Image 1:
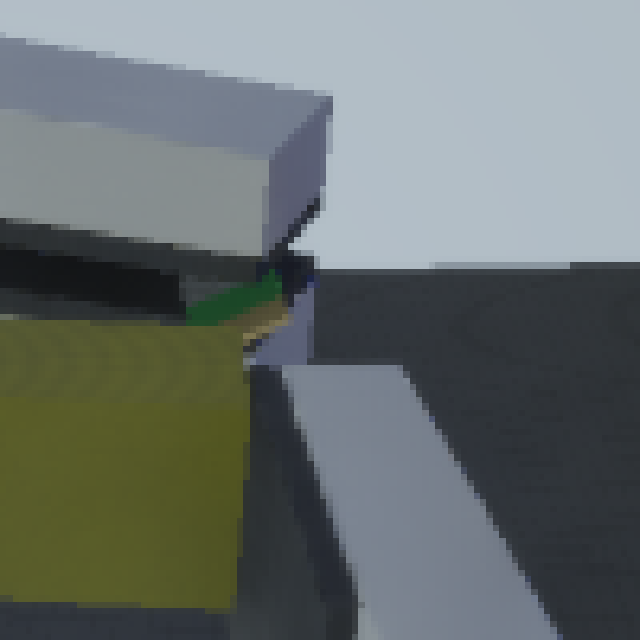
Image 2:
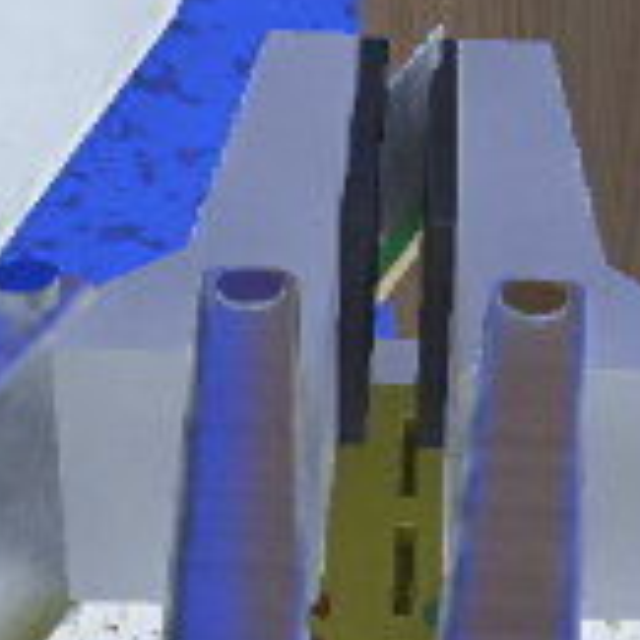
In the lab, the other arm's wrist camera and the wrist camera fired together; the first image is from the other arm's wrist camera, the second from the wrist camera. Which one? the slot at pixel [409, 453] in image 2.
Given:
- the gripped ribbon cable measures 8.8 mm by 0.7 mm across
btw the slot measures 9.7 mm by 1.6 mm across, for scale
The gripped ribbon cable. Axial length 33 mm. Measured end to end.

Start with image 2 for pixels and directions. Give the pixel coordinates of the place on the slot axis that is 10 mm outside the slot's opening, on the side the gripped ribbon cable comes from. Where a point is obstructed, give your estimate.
(413, 396)
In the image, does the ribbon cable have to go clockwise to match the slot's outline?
No.
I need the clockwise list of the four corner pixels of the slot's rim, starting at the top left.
(403, 414), (418, 415), (415, 494), (399, 493)
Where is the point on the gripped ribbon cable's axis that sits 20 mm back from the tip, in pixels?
(406, 153)
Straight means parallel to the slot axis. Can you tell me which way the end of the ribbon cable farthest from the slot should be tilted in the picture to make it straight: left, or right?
Left
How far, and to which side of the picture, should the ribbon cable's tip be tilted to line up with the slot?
2° to the right
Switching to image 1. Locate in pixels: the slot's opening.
(109, 375)
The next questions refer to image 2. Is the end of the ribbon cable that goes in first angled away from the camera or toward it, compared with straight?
away
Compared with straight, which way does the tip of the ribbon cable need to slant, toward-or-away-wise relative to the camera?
Toward the camera
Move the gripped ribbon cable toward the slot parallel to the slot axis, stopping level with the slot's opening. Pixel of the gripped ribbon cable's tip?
(389, 366)
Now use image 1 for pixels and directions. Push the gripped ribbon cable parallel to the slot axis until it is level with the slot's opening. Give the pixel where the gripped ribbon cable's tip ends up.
(249, 411)
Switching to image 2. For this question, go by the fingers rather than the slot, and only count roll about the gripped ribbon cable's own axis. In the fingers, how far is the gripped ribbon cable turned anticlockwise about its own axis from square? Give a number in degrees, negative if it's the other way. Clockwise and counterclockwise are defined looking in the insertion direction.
-28
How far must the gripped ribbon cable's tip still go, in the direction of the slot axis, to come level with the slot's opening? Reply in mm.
14.5 mm
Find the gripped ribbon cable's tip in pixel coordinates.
(392, 281)
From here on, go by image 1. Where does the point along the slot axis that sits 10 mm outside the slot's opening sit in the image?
(111, 326)
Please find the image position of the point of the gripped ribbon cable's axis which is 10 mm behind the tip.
(230, 292)
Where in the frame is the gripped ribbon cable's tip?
(241, 340)
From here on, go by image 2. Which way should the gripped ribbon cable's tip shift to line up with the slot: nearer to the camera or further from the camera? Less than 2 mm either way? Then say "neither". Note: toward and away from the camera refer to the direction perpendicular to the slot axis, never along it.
nearer
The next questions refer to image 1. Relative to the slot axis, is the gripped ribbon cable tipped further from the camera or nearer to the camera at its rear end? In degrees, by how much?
2° nearer
